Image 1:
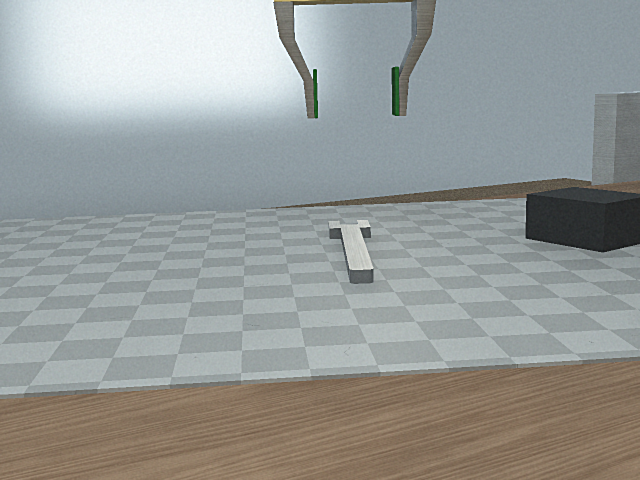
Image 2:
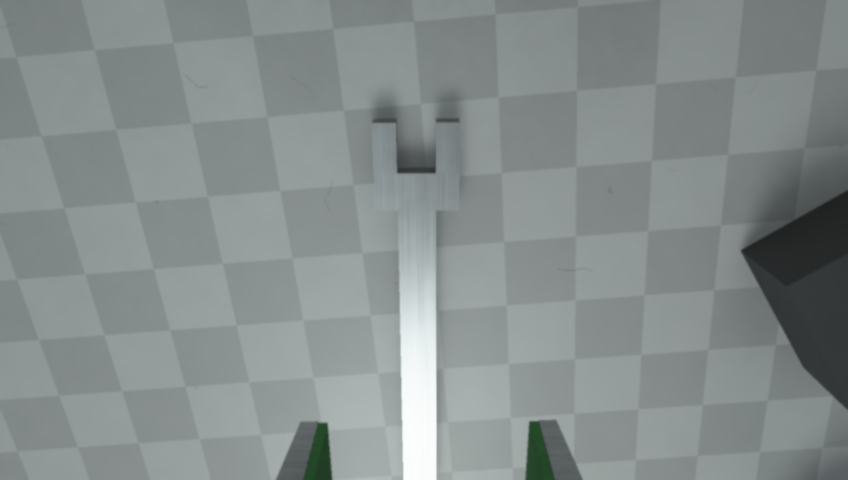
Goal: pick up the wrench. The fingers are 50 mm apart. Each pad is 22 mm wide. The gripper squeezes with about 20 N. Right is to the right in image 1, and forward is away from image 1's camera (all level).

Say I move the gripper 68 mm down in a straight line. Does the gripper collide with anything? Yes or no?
No
